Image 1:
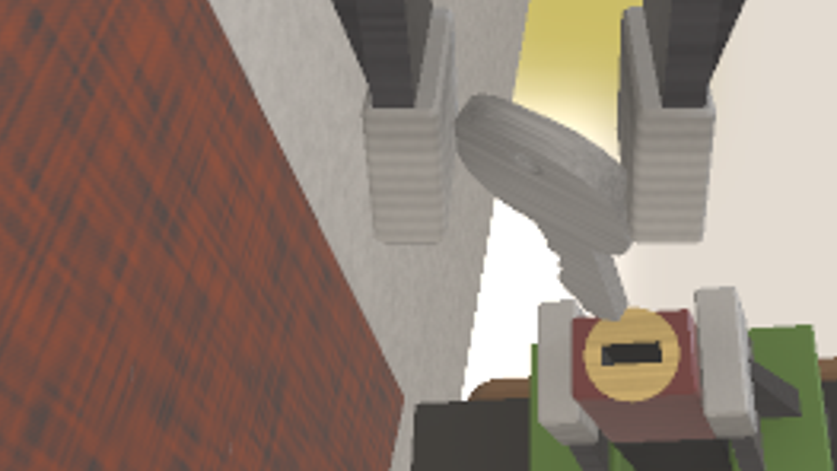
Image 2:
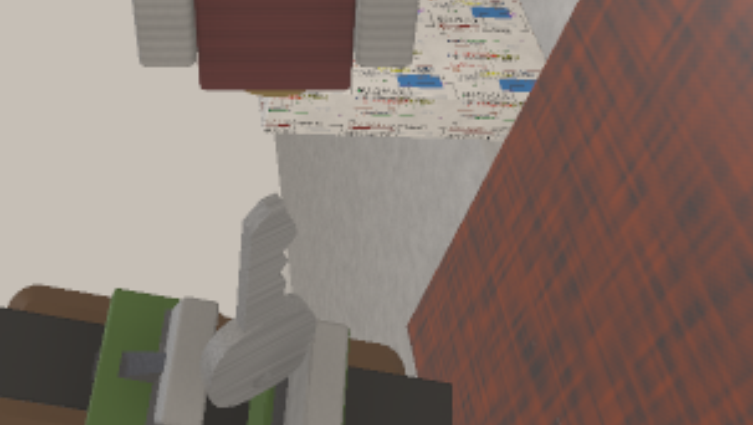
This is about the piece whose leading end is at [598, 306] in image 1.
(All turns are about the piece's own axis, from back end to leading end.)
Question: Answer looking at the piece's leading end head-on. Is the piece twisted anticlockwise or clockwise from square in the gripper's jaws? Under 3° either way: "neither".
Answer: anticlockwise
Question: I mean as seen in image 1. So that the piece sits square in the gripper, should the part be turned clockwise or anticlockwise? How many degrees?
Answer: anticlockwise, 32°
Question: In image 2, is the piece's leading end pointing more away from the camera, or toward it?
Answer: toward
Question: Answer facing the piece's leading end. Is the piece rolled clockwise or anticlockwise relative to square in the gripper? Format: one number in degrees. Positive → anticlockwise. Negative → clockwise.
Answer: 32
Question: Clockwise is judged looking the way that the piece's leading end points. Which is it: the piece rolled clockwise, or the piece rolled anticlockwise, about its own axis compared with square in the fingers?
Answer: clockwise
